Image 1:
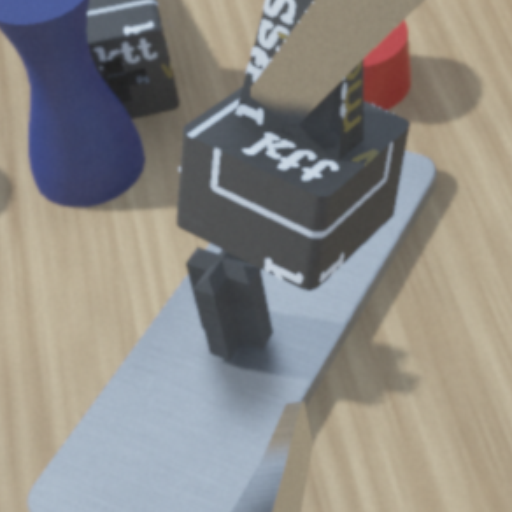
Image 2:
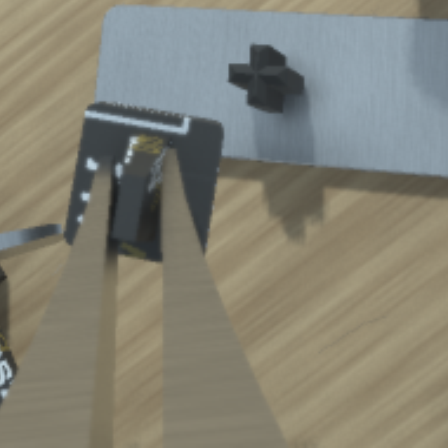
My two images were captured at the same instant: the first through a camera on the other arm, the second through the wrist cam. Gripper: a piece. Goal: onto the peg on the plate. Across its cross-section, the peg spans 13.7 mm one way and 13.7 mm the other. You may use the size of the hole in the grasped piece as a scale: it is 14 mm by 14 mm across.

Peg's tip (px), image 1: [221, 258]
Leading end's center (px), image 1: [287, 218]
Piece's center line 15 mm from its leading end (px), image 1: [297, 140]
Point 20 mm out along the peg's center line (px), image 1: [204, 185]
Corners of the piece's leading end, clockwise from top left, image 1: [170, 225], [267, 151], [398, 212], [311, 295]
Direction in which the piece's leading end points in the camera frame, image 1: [-0.17, 0.85, 0.50]
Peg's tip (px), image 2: [255, 73]
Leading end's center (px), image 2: [150, 176]
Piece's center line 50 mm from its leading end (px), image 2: [130, 205]
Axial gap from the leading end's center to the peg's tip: 33.9 mm
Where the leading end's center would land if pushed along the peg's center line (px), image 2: [196, 182]
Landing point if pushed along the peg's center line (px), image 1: [309, 348]
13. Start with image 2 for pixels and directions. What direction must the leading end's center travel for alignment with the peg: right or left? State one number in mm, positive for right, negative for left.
14.3
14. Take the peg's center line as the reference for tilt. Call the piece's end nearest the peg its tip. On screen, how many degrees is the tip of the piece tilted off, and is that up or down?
7.2°, up
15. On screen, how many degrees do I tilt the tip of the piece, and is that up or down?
7.2°, down
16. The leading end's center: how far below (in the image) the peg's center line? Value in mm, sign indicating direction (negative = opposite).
23.6
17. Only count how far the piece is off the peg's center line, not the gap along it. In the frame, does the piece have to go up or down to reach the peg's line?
It has to go up in the frame.
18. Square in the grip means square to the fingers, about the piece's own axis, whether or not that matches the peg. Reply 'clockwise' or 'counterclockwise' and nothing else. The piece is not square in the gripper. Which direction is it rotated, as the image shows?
clockwise
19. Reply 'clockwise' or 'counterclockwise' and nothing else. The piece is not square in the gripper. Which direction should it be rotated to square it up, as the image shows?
counterclockwise
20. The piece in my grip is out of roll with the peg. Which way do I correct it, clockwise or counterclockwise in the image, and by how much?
Counterclockwise, by 5.3°.
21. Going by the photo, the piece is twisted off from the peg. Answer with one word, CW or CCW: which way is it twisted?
CW
